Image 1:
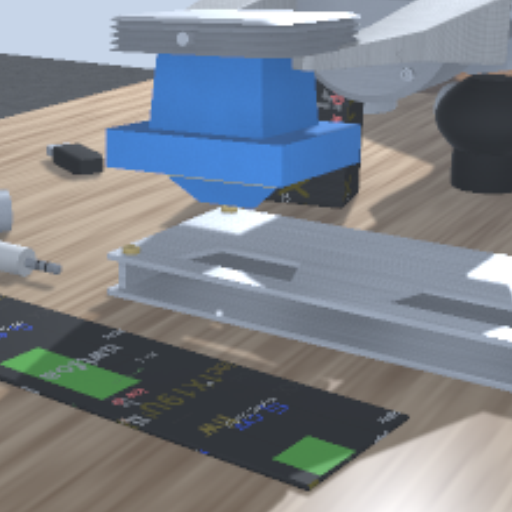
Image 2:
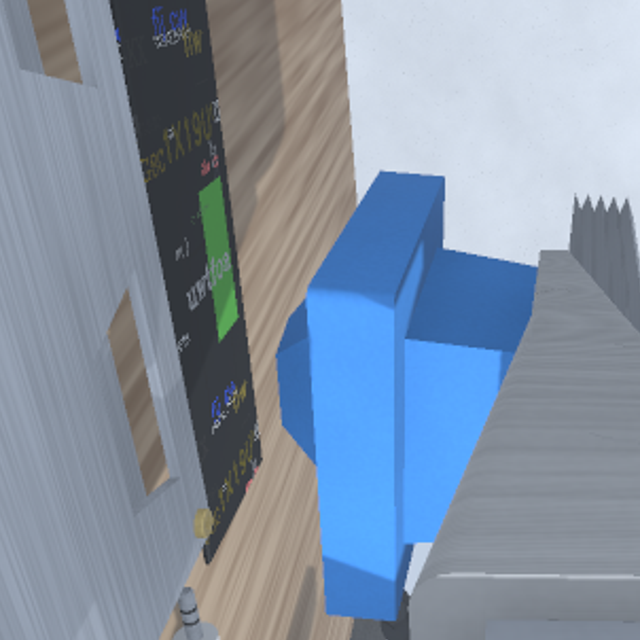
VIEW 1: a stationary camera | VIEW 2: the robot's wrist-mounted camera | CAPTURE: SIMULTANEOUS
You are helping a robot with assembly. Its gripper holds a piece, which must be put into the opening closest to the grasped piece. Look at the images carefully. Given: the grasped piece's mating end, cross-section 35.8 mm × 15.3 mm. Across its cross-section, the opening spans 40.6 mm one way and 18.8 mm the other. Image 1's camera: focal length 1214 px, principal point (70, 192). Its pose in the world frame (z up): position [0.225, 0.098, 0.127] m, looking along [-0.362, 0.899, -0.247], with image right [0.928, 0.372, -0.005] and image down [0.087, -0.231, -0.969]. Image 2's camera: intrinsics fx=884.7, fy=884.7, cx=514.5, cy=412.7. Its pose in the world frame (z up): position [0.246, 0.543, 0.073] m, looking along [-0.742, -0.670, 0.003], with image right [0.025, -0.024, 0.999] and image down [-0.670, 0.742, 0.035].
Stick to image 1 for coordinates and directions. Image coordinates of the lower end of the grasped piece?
(232, 203)

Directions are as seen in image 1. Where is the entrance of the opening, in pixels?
(245, 261)

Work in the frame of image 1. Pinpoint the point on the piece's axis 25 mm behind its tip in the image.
(234, 119)

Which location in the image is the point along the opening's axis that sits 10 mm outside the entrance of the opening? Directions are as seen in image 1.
(246, 230)

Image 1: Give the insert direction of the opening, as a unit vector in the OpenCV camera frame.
[0.00, 0.97, 0.25]

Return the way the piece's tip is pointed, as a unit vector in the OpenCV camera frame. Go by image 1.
[0.01, 0.98, 0.19]

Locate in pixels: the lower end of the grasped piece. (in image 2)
(285, 378)

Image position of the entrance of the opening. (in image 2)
(138, 410)

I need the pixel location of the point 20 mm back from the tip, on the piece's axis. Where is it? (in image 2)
(403, 389)

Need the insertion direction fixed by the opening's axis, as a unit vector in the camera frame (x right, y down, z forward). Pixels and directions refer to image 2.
[-1.00, -0.03, 0.00]

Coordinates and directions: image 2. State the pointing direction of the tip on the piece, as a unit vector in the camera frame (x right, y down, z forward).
[-1.00, -0.09, 0.01]

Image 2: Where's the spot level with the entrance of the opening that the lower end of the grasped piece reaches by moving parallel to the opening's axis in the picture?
(160, 374)

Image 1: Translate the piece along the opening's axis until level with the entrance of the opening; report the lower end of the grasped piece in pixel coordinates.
(230, 270)

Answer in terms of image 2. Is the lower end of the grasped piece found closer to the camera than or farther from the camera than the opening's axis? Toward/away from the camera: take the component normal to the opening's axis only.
Farther

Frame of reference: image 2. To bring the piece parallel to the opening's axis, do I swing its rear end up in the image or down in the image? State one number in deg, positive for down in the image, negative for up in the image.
-3

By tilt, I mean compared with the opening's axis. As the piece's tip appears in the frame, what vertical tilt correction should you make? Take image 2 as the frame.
Tip tilted down

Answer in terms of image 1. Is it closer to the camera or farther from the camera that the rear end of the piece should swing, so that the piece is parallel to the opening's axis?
Closer
